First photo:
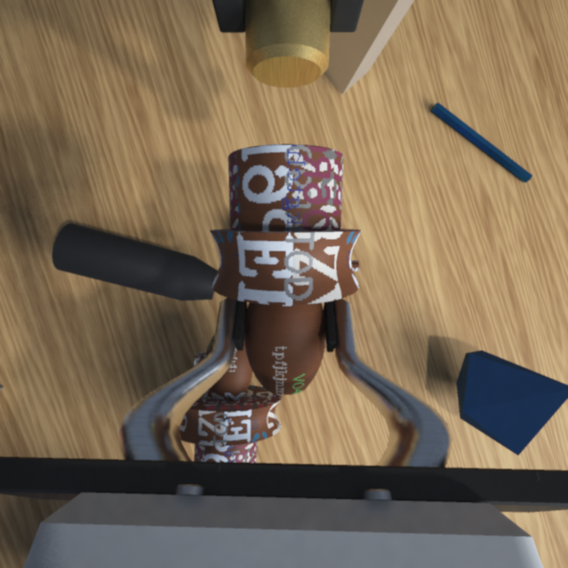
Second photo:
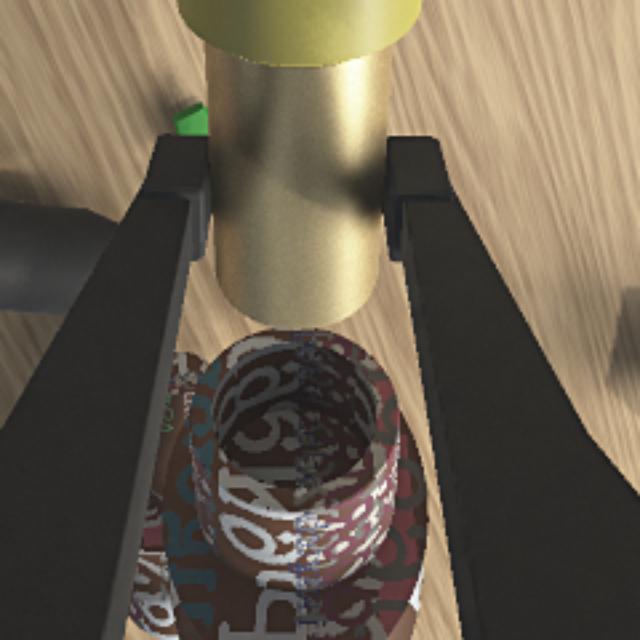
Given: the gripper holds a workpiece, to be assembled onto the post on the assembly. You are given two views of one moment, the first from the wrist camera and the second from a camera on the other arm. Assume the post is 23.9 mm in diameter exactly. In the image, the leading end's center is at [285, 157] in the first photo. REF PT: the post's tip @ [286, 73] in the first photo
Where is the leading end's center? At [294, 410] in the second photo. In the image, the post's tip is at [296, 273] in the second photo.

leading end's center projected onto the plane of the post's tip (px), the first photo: [286, 64]
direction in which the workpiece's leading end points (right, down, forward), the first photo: [0.00, -0.98, -0.19]
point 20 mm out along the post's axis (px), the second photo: [295, 363]
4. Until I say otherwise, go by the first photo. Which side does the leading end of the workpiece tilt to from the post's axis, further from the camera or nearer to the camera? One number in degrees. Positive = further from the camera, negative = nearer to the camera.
0.0
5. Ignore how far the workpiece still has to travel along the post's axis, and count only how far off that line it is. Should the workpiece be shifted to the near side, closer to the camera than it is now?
No
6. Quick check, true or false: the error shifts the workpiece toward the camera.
True
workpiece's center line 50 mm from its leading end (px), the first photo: [285, 323]
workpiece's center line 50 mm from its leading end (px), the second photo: [295, 587]
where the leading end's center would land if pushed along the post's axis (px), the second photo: [295, 302]
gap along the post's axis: 24.1 mm
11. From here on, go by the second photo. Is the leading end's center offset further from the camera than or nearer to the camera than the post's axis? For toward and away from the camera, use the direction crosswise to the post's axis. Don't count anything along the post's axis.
nearer
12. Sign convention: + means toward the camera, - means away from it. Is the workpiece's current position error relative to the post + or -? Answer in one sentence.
The error is +.
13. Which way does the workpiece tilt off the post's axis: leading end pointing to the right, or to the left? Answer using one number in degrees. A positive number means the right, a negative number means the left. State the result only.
-0.6
